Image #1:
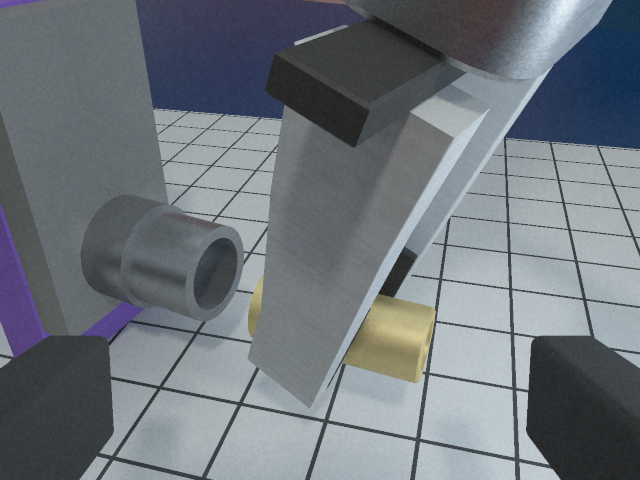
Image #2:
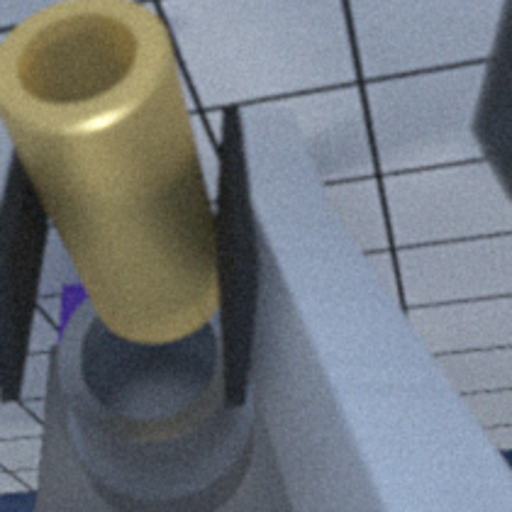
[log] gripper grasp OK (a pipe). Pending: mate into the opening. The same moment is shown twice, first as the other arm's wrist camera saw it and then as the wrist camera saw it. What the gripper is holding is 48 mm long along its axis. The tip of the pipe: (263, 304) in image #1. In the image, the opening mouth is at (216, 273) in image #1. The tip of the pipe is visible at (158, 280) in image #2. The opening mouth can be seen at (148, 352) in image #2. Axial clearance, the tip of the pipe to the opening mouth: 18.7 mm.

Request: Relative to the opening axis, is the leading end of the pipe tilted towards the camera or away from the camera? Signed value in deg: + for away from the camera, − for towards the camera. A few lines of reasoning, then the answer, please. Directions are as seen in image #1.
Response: Leading end at (263, 304)
30 mm back along its center line: (362, 329)
If it were straight, that would be at (358, 333)
The difference has a component of 2.9 px away from the camera
At about 1.03 px/mm, that's 2.9 / 1.03 = 2.8 mm
Its back end leans asin(2.8 / 30) = 5° that way, so its leading end points towards the camera
=> -5

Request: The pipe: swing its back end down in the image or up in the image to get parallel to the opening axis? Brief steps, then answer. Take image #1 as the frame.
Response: Leading end at (263, 304)
30 mm back along its center line: (362, 329)
If it were straight, that would be at (358, 333)
The difference has a component of 5.6 px up in the image
At about 3.67 px/mm, that's 5.6 / 3.67 = 1.5 mm
Its back end leans asin(1.5 / 30) = 3° that way, so its leading end points down in the image
=> Down
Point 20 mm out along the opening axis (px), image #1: (272, 290)
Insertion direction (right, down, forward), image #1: [-0.89, -0.23, 0.38]
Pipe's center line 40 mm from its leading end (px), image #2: (94, 105)
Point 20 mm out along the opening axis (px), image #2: (136, 294)
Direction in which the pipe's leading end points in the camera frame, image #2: [0.18, 0.60, 0.78]
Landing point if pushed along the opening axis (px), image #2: (168, 335)
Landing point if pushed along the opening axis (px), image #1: (211, 287)
